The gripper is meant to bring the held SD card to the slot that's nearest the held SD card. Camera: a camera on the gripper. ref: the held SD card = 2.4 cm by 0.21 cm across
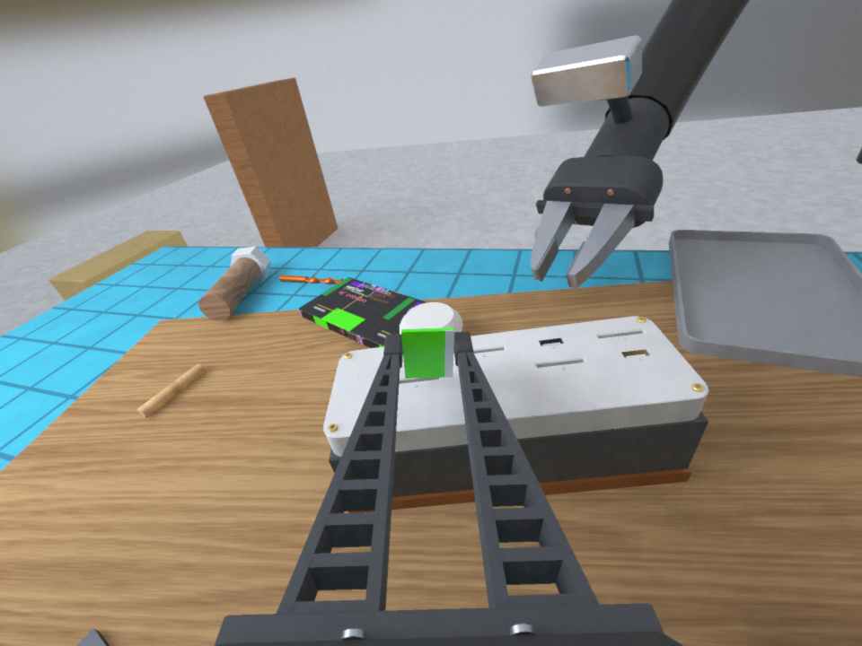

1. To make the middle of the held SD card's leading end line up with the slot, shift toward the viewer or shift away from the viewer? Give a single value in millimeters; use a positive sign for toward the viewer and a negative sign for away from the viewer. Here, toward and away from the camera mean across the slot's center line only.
-7.0

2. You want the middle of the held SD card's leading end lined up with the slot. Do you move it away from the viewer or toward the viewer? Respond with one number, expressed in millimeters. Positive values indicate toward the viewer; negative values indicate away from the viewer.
-7.0

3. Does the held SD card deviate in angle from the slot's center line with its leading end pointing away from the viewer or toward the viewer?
away

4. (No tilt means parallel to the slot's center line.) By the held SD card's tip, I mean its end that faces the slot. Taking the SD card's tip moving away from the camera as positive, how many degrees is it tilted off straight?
6.1°

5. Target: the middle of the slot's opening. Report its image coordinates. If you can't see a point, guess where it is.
x=415, y=379

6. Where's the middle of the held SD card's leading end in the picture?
x=428, y=376

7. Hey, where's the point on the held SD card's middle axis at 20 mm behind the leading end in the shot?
x=428, y=348

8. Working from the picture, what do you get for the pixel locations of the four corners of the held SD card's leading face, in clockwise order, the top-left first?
x=405, y=375, x=452, y=374, x=452, y=377, x=405, y=378

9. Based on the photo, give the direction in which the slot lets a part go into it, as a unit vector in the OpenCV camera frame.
[0.14, 0.80, 0.58]

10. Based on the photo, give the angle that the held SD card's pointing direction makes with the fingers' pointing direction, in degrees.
81.5°

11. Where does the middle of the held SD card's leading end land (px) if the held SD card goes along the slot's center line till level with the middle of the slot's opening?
x=430, y=385
